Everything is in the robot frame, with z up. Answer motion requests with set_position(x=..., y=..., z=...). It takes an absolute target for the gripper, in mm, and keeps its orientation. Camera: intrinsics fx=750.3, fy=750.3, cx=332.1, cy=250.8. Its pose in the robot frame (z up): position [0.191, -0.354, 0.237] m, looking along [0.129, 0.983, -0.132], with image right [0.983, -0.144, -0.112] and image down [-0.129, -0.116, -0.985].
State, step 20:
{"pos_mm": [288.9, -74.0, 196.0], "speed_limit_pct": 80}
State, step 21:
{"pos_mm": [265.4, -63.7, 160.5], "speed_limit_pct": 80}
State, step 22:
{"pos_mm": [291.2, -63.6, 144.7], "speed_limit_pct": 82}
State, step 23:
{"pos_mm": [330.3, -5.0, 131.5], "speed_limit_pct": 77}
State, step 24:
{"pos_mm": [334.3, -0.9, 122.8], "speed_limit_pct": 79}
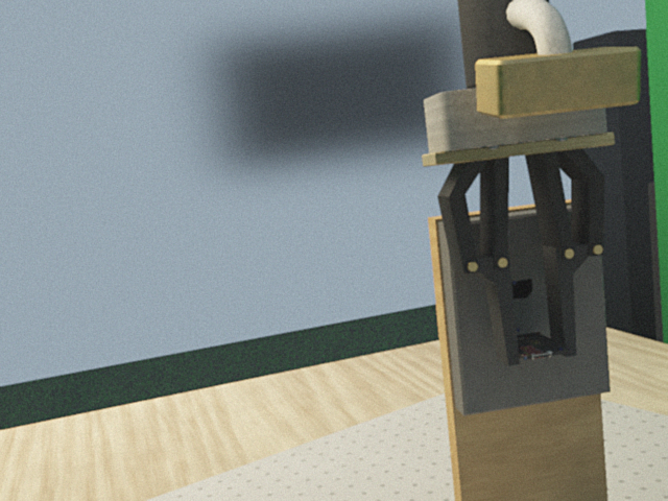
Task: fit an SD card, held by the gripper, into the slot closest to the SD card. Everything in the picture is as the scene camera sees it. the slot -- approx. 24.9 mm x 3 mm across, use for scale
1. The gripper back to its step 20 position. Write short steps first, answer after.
Now at [334.3, -0.9, 122.8]
Move by [-45.4, -73.1, 73.2]
x: 334.3 - 45.4 = 288.9
y: -0.9 - 73.1 = -74.0
z: 122.8 + 73.2 = 196.0
Final answer: set_position(x=288.9, y=-74.0, z=196.0)

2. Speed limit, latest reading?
79%

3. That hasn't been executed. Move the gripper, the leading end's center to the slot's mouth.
set_position(x=334.2, y=2.8, z=123.0)
